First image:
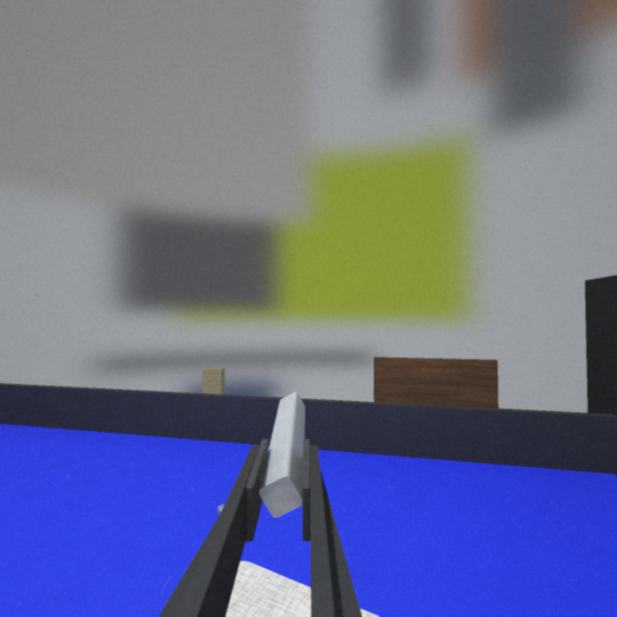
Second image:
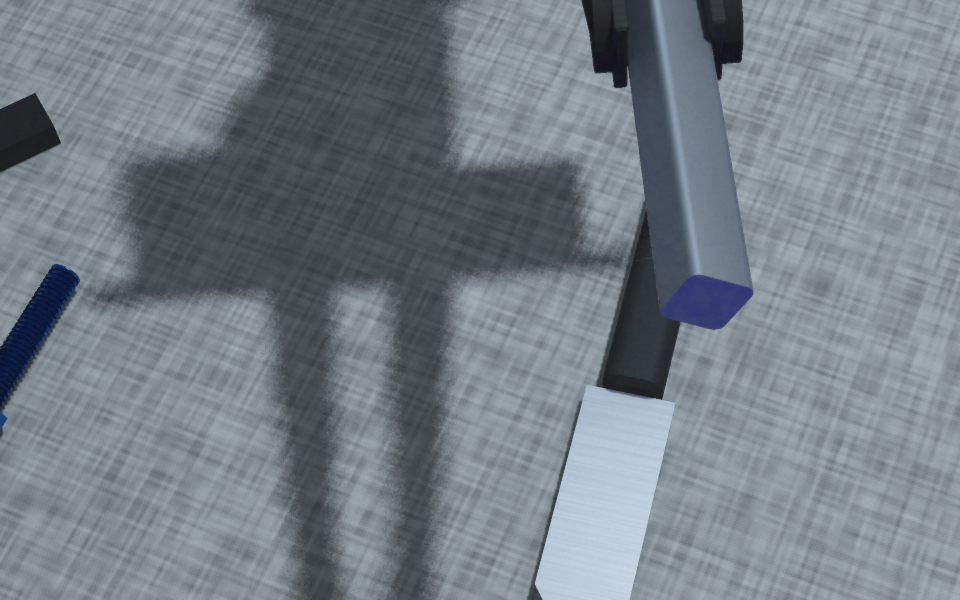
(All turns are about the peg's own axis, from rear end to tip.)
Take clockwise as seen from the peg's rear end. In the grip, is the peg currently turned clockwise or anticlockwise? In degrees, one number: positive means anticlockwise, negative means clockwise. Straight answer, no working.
29

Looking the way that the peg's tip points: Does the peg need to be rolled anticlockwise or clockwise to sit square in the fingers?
clockwise

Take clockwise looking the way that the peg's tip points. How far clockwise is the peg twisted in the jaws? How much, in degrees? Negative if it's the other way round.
-29

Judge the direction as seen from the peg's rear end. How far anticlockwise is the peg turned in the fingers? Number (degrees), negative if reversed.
29
